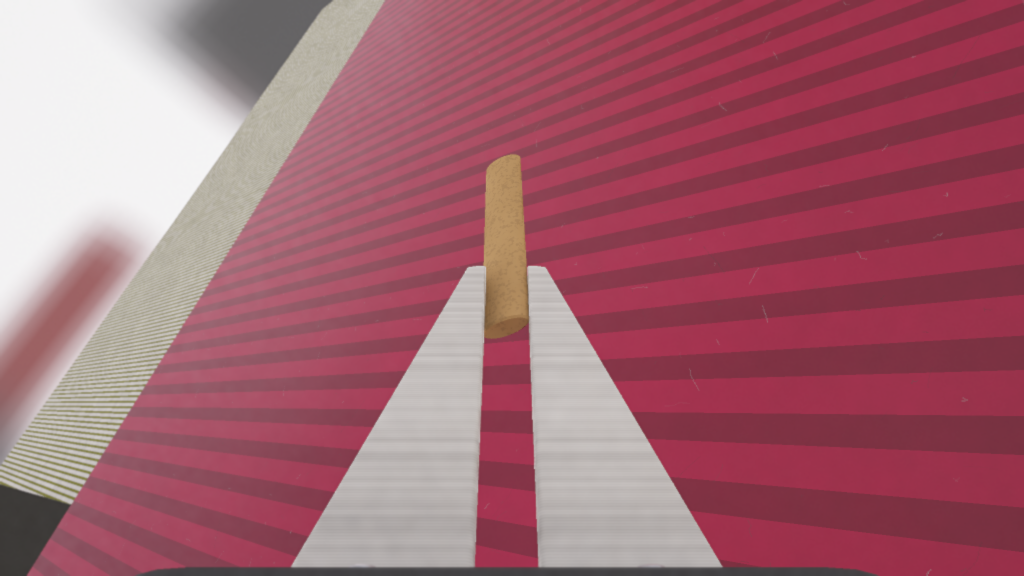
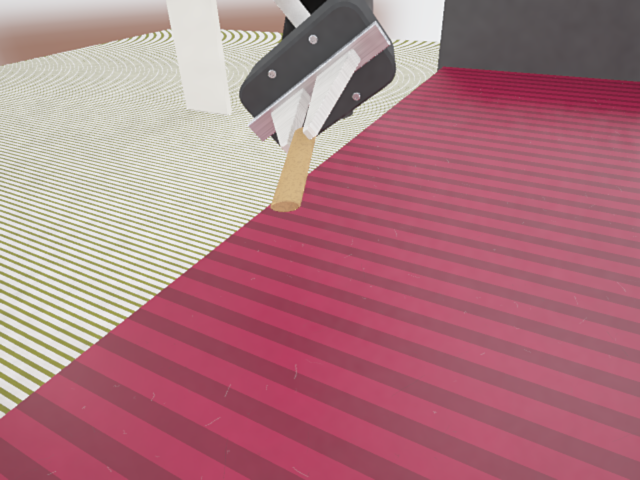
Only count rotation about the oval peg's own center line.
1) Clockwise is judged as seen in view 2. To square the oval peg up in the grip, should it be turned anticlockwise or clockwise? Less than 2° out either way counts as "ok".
Anticlockwise
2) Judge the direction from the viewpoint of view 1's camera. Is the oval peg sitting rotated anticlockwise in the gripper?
Yes
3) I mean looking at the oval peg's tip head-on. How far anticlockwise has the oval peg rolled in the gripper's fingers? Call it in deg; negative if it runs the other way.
-30
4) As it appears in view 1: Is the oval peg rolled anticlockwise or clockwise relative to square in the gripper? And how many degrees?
Anticlockwise, 30°
